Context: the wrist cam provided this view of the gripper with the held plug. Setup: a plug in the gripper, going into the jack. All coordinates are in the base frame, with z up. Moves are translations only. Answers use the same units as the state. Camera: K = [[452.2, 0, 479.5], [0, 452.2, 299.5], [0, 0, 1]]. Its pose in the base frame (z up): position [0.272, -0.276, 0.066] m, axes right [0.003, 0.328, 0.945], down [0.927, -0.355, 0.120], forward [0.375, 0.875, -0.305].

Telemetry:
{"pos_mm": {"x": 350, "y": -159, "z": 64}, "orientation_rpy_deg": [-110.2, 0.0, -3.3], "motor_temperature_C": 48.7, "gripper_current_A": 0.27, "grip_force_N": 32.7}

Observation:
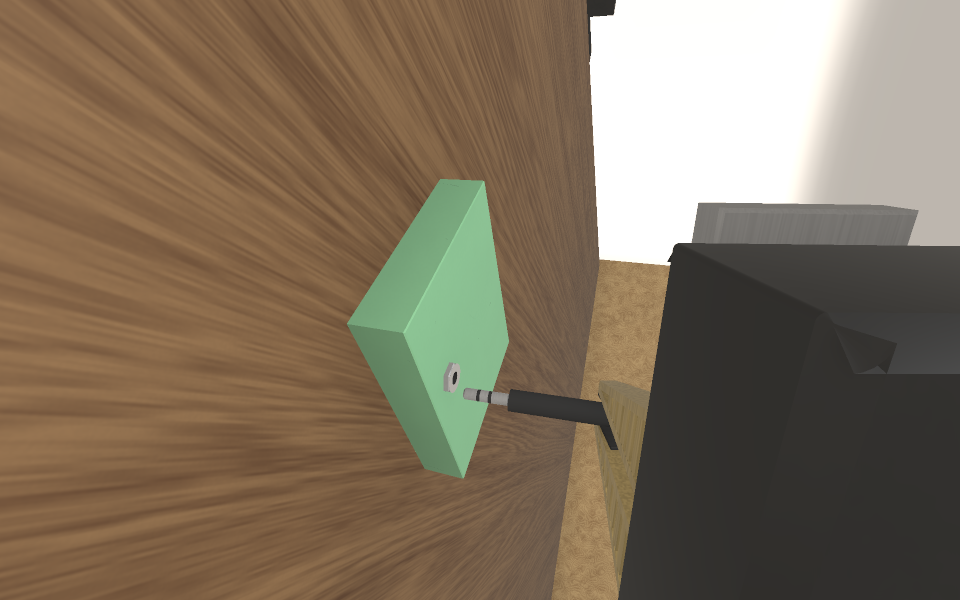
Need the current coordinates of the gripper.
{"x": 350, "y": -159, "z": 64}
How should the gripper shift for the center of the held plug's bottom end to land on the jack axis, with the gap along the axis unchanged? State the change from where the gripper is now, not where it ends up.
{"x": -1, "y": 5, "z": 0}
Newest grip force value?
32.7 N
